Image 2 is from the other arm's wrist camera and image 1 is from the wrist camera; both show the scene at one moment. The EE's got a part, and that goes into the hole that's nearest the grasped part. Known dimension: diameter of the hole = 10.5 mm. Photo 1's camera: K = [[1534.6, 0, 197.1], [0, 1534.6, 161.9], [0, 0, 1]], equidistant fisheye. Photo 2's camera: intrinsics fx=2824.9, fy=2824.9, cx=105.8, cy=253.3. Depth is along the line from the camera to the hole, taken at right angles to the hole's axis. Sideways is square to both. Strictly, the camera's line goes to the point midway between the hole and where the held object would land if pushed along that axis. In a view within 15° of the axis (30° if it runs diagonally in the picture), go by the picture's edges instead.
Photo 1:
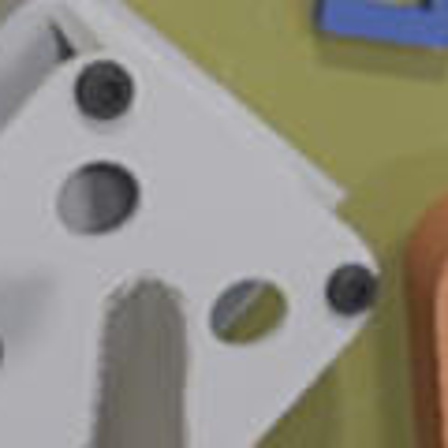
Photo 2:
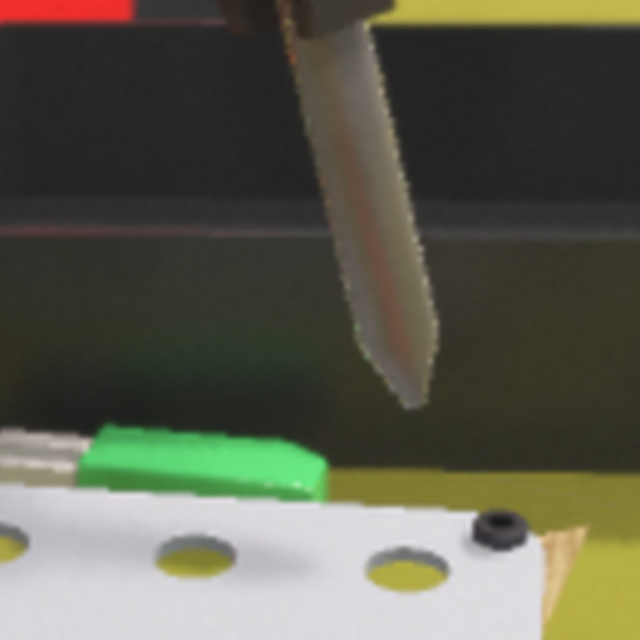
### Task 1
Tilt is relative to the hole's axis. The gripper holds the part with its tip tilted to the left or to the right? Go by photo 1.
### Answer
The tip is tilted to the right.
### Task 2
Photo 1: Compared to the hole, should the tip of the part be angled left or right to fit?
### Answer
Left.
